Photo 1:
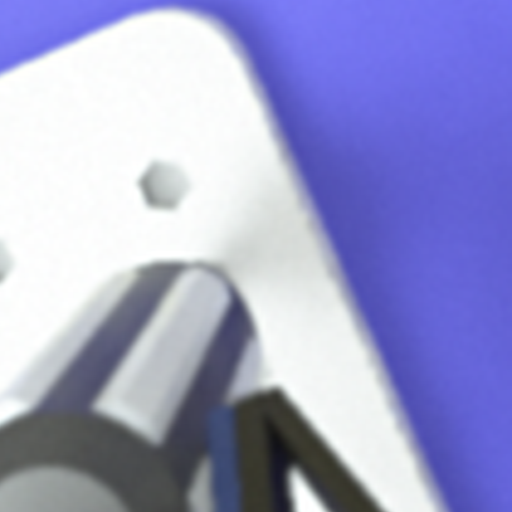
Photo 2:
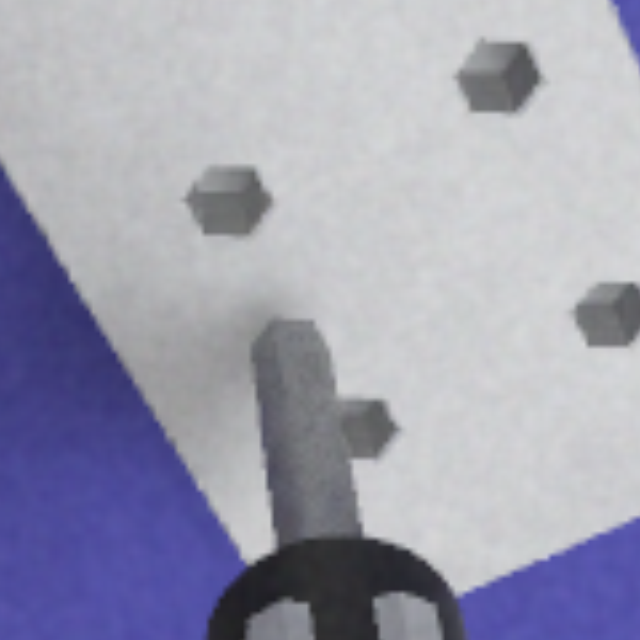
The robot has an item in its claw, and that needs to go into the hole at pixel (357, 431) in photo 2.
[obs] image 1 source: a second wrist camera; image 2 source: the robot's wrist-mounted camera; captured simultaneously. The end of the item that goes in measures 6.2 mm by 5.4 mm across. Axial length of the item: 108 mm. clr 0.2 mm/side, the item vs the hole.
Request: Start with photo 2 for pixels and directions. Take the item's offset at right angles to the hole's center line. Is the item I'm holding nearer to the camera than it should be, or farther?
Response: It's nearer than it should be.
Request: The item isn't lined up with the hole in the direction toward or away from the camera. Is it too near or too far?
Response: Too near
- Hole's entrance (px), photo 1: (164, 185)
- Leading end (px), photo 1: (207, 283)
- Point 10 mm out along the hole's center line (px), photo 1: (153, 196)
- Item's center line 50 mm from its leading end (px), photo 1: (156, 372)
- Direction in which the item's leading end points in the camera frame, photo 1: [0.12, -0.08, 0.99]
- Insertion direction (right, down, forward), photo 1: [0.12, -0.08, 0.99]
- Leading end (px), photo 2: (289, 346)
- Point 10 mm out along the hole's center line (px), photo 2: (369, 501)
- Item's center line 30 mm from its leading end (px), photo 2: (324, 571)
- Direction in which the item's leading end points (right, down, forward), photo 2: [-0.12, -0.59, 0.80]
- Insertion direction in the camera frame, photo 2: [-0.12, -0.59, 0.80]
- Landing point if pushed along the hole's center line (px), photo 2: (285, 322)
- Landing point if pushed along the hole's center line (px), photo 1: (210, 277)
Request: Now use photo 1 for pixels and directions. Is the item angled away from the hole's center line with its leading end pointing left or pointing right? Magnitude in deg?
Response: 0 deg
